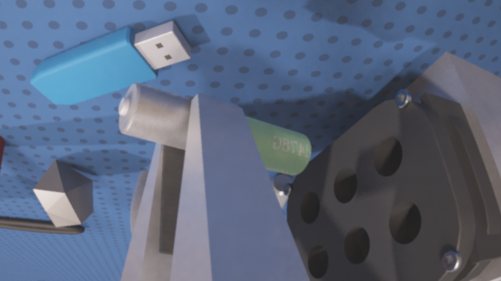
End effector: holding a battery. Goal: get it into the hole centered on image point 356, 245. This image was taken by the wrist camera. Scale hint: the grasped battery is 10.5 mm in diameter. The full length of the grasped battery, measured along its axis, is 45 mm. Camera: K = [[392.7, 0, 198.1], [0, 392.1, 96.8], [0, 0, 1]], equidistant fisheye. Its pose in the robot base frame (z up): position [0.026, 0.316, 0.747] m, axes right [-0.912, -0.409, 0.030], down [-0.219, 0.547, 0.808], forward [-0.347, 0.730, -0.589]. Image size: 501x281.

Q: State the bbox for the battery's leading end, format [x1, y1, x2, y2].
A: [283, 134, 311, 174]
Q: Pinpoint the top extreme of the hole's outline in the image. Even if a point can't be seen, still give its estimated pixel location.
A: [358, 226]
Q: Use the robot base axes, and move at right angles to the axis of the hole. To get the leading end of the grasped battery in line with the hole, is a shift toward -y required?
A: no
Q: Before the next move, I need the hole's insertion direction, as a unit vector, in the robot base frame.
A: [-1.00, -0.06, 0.00]
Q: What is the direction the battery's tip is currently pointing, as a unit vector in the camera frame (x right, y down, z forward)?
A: [0.87, 0.28, 0.41]
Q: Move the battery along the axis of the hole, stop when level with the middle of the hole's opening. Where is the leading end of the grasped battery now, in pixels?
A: [390, 166]
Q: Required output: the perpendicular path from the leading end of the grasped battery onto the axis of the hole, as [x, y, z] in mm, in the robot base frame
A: [-1.3, 20.9, 17.4]
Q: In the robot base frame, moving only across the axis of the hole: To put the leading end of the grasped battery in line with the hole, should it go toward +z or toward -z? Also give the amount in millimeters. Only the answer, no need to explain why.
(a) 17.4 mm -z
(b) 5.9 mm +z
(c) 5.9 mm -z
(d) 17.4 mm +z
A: d
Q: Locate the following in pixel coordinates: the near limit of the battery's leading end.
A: [311, 153]
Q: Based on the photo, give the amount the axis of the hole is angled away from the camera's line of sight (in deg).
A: 47°
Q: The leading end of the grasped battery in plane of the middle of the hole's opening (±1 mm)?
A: no
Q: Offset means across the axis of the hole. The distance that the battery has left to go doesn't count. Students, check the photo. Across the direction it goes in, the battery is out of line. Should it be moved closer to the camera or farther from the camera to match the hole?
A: Farther
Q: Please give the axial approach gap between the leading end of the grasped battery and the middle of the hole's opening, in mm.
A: 33.8 mm
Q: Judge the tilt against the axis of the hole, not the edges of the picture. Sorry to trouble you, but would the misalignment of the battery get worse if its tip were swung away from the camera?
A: Yes
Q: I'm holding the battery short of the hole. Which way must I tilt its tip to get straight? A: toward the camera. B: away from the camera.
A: A
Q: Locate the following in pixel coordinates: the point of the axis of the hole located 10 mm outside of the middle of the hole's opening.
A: [332, 245]
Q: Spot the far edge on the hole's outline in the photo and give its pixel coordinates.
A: [344, 243]
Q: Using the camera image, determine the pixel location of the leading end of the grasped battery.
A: [297, 154]
